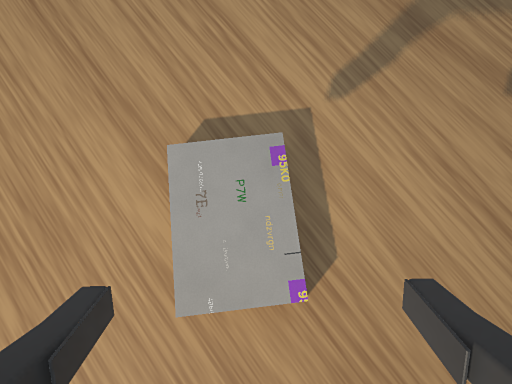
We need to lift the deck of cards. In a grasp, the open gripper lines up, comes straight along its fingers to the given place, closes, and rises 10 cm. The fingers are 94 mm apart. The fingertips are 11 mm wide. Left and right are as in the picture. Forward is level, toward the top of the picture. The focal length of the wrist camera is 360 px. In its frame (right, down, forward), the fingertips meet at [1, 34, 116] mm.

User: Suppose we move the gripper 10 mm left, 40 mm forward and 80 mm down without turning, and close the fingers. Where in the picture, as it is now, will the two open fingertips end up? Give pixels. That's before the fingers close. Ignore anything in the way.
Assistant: [157, 225] and [322, 221]

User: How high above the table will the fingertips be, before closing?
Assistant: 18 mm

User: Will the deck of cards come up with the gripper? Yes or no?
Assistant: Yes

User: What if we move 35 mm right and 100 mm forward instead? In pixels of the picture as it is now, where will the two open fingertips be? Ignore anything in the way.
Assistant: [227, 40] and [461, 35]

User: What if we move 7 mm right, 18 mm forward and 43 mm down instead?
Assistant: [170, 258] and [378, 253]

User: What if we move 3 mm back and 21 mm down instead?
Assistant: [133, 309] and [382, 303]
